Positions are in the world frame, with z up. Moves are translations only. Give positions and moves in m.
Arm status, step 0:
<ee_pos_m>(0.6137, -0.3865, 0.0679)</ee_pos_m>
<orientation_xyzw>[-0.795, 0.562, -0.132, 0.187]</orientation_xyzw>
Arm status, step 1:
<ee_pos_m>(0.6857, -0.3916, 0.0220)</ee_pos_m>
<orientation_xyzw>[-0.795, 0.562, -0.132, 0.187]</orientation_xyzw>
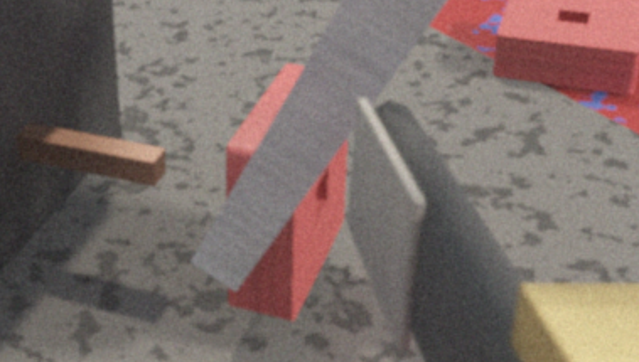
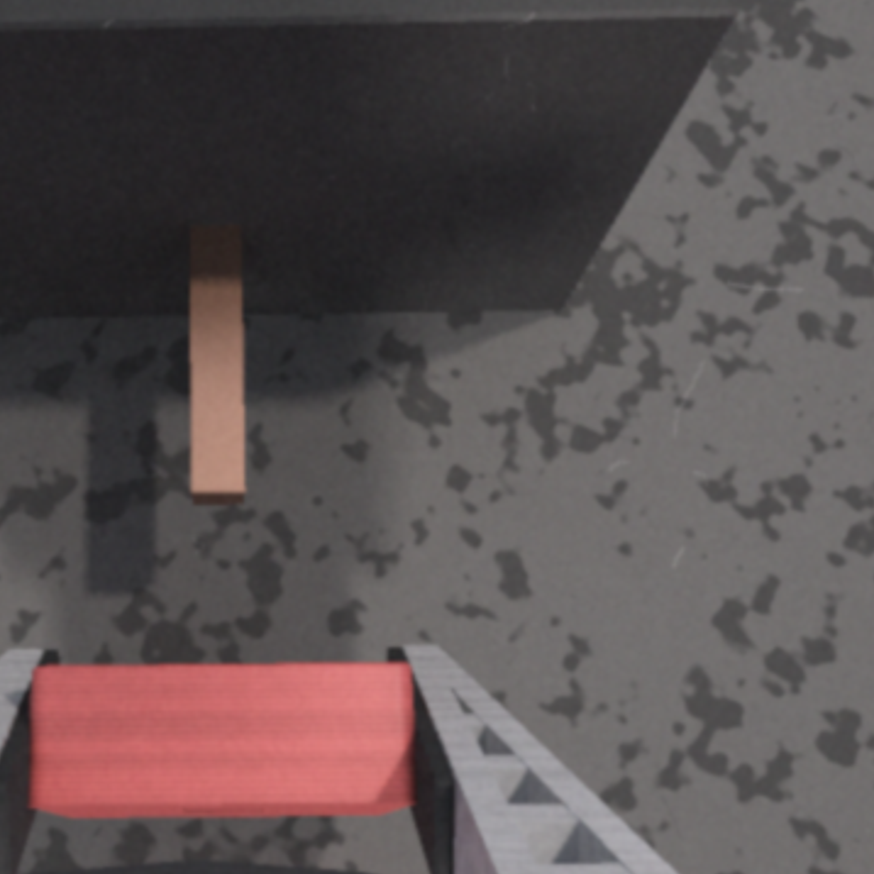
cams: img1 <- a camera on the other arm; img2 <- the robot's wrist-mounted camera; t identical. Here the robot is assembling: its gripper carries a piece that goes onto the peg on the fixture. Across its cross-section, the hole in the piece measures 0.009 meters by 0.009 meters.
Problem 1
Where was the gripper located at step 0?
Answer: (0.6137, -0.3865, 0.0679)
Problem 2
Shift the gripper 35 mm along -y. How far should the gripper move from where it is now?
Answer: (0.0000, -0.0350, 0.0000)
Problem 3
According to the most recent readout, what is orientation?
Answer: [-0.795, 0.562, -0.132, 0.187]
